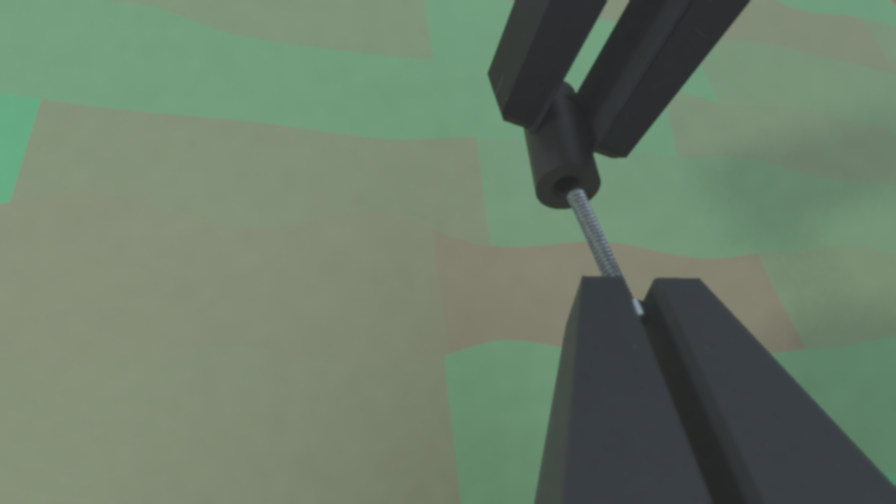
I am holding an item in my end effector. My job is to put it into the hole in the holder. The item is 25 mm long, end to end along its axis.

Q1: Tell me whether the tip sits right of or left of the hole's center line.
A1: right
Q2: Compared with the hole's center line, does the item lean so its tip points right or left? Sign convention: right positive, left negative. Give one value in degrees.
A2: -9
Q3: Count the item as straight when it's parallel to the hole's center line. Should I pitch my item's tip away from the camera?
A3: Yes.
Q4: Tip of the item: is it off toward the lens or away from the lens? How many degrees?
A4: Toward the lens, 7°
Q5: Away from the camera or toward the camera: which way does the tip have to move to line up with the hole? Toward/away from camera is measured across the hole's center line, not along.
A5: toward
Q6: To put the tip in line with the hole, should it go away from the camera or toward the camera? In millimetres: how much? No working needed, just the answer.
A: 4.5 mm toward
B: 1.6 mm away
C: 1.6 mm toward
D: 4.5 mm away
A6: C
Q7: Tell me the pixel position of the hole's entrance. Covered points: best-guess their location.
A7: (567, 187)
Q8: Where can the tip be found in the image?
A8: (575, 194)
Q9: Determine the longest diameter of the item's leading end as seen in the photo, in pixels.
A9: 18
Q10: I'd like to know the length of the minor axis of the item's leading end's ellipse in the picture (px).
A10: 10
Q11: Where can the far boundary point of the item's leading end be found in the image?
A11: (576, 199)
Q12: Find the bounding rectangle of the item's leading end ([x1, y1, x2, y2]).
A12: [566, 188, 583, 199]
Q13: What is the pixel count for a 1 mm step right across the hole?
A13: 6.2
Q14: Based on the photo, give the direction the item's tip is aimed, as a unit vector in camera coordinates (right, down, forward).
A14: [-0.22, -0.81, 0.55]
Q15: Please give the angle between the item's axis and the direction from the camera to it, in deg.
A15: 56
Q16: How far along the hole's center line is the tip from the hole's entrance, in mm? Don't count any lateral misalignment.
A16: 0.4 mm
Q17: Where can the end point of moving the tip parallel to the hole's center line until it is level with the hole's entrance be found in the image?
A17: (575, 192)
